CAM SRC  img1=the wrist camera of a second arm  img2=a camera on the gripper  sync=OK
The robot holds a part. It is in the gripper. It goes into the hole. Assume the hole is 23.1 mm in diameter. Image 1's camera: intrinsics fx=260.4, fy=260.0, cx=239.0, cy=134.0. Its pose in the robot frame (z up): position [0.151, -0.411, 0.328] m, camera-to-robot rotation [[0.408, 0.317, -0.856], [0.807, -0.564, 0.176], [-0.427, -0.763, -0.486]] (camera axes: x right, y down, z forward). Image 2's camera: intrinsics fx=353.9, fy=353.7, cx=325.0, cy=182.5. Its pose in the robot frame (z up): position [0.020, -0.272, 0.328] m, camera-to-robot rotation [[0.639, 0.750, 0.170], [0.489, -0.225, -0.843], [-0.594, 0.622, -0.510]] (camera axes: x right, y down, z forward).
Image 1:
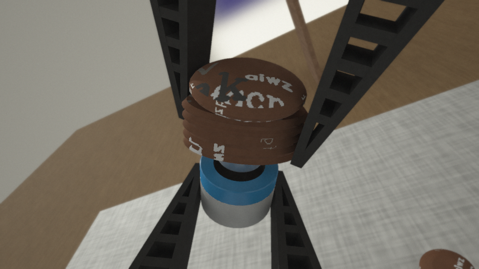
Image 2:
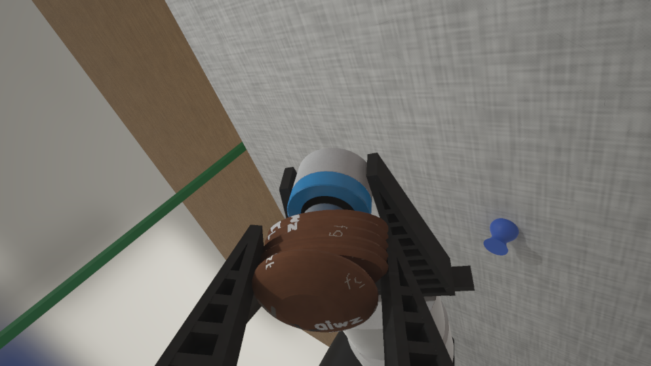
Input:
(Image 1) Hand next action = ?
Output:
It's lined up and straight, so push it straight in.
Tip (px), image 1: [240, 157]
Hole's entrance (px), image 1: [239, 162]
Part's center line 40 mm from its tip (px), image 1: [250, 69]
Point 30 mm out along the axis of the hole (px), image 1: [244, 103]
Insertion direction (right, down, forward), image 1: [-0.07, 0.80, 0.60]
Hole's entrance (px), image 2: [328, 216]
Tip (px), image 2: [327, 220]
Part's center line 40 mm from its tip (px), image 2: [311, 311]
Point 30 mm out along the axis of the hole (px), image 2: [316, 278]
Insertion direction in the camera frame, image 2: [0.14, -0.66, 0.73]
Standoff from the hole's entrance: 2.8 mm
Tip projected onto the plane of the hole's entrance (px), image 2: [328, 215]
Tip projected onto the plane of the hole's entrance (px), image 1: [239, 161]
